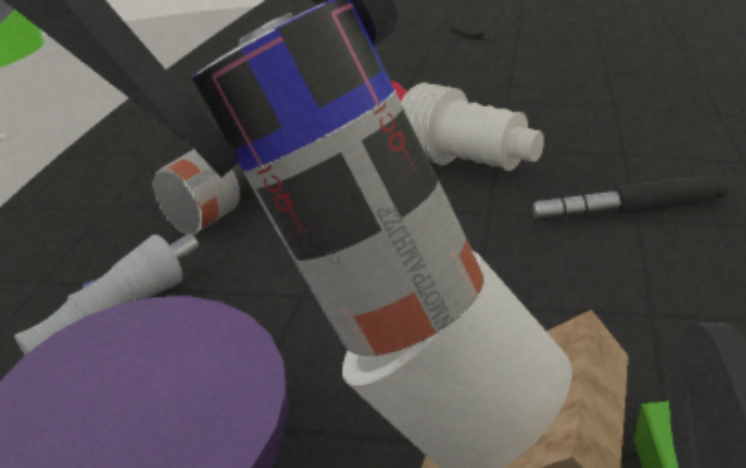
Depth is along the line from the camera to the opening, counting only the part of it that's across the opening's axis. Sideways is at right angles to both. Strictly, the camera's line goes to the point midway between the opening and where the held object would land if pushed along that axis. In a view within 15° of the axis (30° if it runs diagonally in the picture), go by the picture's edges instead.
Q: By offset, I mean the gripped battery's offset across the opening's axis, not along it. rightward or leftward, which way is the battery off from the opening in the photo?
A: rightward
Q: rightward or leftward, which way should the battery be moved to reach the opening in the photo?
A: leftward
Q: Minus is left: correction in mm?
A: -1.3 mm
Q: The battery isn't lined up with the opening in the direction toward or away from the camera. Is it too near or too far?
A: Too near
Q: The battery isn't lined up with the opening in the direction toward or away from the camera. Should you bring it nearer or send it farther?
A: Farther
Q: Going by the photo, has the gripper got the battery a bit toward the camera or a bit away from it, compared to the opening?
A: A bit toward the camera, 16.4 mm.
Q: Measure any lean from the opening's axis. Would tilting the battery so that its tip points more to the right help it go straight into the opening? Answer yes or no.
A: yes
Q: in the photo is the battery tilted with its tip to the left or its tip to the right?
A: left
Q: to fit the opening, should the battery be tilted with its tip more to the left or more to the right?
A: right
